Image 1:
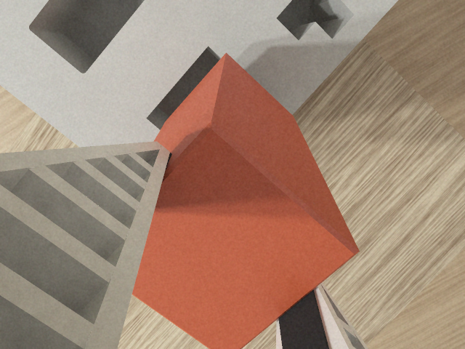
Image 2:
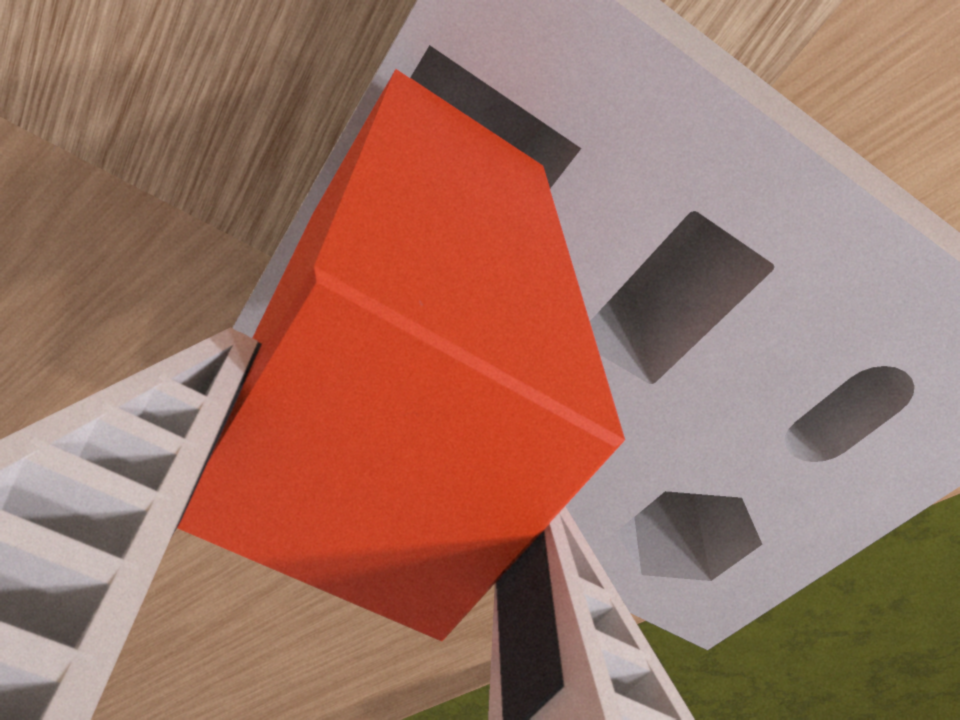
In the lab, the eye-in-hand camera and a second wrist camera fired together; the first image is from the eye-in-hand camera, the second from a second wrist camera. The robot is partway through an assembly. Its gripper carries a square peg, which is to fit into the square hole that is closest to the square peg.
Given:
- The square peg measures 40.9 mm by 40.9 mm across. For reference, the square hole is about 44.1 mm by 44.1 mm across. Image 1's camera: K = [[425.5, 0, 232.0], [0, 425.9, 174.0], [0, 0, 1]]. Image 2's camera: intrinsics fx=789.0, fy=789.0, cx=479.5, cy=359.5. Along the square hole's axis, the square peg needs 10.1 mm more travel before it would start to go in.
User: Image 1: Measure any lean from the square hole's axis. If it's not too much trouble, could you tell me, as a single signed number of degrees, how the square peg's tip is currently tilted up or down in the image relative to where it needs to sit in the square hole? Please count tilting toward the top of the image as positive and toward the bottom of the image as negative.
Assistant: +6°
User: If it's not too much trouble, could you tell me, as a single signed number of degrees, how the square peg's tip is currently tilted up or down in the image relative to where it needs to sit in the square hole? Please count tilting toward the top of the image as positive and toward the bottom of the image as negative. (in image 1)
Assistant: +6°
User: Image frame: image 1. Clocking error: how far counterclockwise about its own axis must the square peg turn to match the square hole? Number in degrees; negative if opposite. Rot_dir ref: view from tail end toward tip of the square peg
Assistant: 0
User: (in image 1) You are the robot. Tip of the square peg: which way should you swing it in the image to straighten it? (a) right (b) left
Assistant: b
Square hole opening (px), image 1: [212, 114]
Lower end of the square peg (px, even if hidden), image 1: [229, 118]
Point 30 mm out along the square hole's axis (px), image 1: [215, 124]
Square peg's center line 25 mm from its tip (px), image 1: [228, 133]
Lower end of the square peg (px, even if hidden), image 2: [426, 189]
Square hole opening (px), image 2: [459, 169]
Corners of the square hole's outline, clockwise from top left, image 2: [429, 44], [581, 148], [484, 274], [343, 190]
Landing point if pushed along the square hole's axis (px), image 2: [430, 172]
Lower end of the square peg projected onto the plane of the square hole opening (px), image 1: [227, 114]
